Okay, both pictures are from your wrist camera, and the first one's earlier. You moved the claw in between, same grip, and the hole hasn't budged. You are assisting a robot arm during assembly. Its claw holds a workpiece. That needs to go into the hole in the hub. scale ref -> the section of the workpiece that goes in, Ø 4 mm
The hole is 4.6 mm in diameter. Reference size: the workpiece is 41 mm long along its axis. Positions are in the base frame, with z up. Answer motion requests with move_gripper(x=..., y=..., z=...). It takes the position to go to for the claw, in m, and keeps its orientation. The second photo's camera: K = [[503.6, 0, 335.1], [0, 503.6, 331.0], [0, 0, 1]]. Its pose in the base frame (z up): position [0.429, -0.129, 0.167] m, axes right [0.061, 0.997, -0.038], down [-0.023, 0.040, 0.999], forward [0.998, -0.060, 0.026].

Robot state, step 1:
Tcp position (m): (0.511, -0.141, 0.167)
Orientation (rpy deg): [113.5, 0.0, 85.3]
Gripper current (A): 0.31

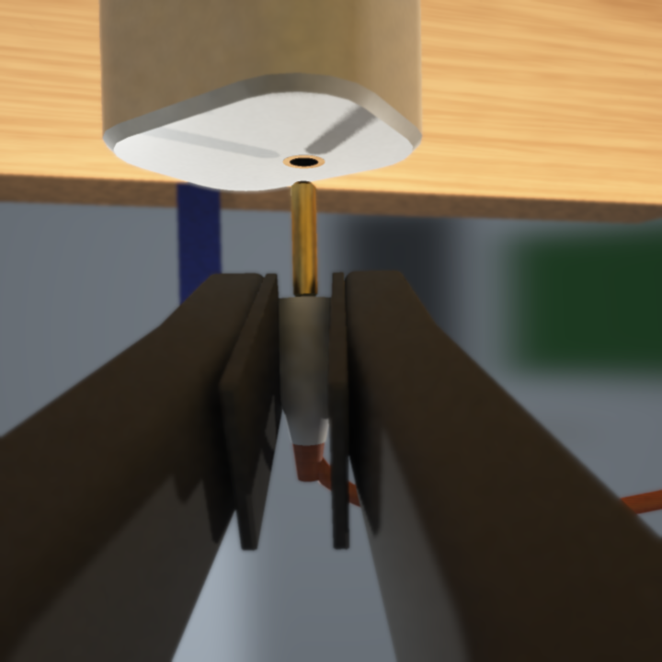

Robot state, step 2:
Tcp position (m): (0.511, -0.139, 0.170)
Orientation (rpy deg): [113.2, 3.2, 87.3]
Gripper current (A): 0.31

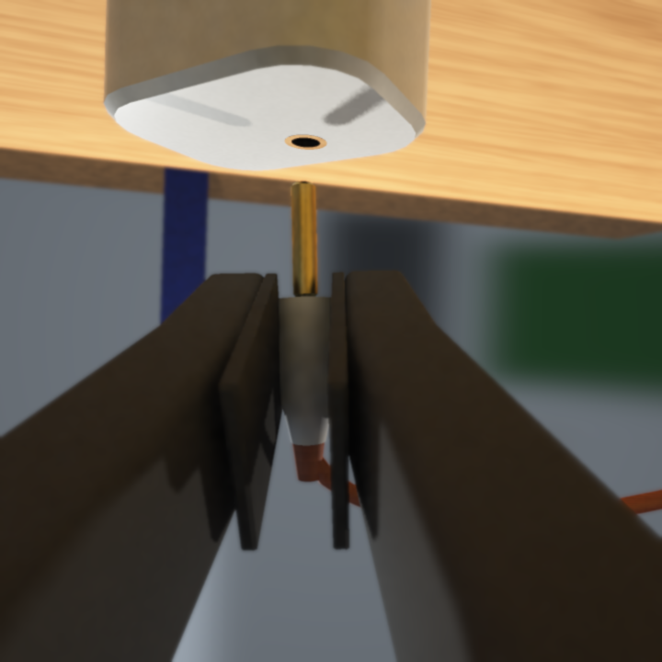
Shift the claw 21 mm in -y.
move_gripper(x=0.511, y=-0.160, z=0.170)

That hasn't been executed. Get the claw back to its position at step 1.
move_gripper(x=0.511, y=-0.141, z=0.167)
